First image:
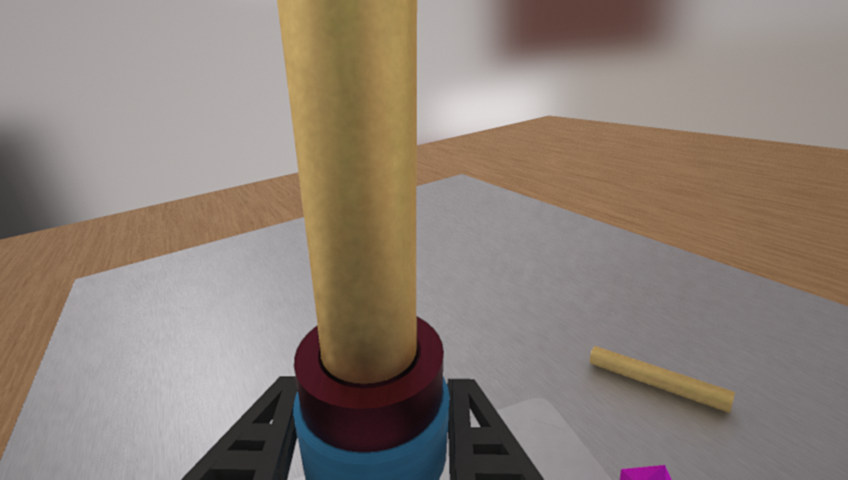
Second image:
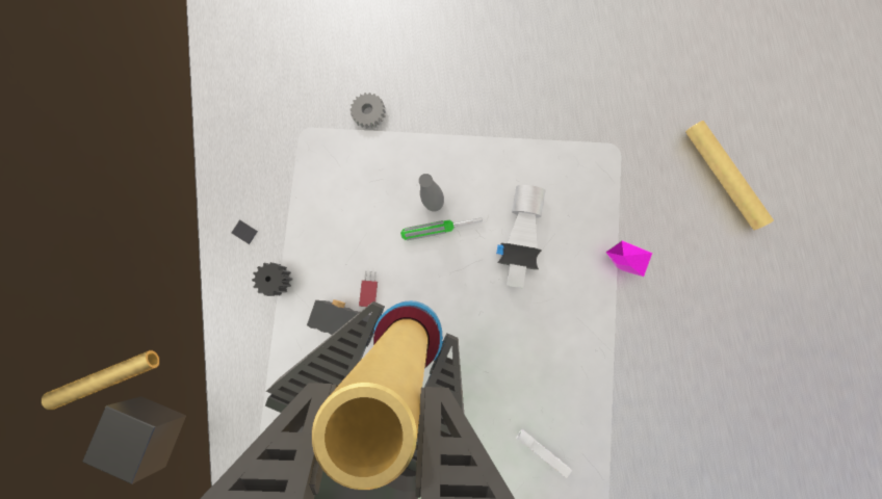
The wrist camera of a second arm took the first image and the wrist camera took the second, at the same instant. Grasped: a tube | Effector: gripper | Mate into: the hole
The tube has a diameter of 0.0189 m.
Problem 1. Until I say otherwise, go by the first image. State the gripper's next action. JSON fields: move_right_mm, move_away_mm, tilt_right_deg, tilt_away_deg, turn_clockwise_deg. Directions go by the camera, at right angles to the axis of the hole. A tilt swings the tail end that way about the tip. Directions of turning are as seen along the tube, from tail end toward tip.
{"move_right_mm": 0.1, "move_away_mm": 0.2, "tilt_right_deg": 0, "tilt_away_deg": 1, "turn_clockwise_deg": 0}
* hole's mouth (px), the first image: (370, 350)
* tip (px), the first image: (369, 348)
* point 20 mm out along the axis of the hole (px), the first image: (364, 263)
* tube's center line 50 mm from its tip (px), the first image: (353, 87)
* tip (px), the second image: (406, 340)
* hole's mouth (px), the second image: (406, 340)
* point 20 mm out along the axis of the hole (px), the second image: (403, 346)
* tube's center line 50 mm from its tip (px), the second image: (396, 362)
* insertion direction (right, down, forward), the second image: [-0.02, 0.07, 1.00]
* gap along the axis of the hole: 1 mm
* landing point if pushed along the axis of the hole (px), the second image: (406, 340)
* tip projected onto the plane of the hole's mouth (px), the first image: (369, 350)
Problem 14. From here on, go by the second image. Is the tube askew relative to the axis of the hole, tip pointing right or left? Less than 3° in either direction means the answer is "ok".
ok
